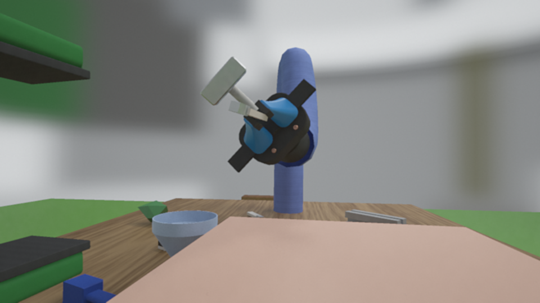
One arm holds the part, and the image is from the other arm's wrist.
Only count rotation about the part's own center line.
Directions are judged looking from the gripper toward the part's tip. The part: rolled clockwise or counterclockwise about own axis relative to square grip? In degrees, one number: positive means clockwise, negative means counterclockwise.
26
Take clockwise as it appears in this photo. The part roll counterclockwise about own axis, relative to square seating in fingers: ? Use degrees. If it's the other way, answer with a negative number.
26
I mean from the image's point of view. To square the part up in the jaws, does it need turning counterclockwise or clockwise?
clockwise
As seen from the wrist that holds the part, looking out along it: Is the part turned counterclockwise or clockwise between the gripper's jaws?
clockwise
